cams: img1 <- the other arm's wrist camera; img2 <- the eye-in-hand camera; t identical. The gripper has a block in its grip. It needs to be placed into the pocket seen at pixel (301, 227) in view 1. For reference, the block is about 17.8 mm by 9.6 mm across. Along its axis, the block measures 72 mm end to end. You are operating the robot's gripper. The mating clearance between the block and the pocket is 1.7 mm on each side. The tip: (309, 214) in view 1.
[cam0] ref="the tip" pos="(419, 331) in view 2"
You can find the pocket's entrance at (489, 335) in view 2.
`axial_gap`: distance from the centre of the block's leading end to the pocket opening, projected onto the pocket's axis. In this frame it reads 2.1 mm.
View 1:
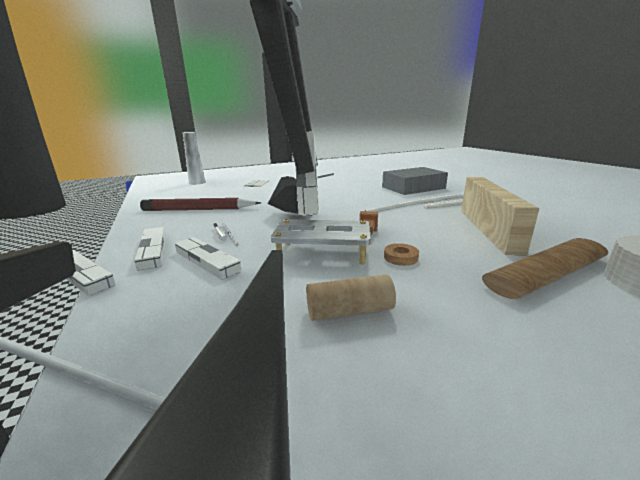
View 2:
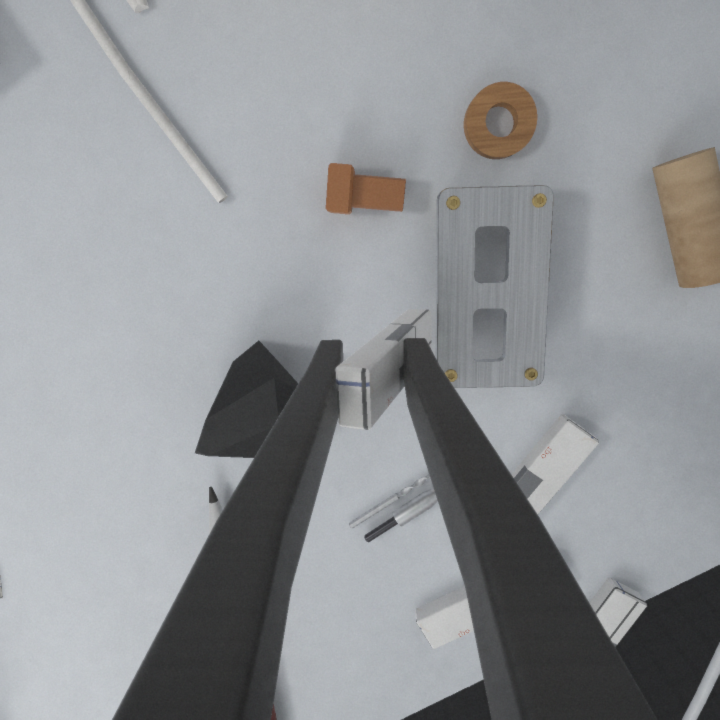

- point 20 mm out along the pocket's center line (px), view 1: (300, 204)
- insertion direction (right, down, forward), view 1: [0.02, 0.92, 0.39]
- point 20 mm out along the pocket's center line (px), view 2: (501, 345)
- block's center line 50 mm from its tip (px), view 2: (378, 373)
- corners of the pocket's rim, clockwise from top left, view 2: (473, 308), (507, 308), (505, 361), (472, 362)
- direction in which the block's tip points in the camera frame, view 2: [0.35, -0.30, 0.89]
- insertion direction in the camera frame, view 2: [0.02, -0.23, 0.97]
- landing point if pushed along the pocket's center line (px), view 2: (419, 330)
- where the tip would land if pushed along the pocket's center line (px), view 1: (309, 217)

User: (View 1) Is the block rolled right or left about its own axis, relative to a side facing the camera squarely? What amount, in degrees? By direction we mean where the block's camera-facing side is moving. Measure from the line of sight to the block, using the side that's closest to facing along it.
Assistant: left, 9°

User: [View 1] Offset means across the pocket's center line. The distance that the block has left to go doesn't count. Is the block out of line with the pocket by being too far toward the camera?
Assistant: No

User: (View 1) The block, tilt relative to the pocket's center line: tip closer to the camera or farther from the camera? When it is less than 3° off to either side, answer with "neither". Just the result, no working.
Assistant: closer

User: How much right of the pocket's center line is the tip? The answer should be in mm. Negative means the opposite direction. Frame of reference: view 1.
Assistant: 7.1

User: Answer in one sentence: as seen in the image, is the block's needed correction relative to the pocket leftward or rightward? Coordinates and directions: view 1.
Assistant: Its needed correction is leftward.

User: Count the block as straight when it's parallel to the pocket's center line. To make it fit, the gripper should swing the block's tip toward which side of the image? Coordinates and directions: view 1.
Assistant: Left

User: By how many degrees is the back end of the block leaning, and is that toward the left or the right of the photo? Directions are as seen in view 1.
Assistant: 2°, toward the left.
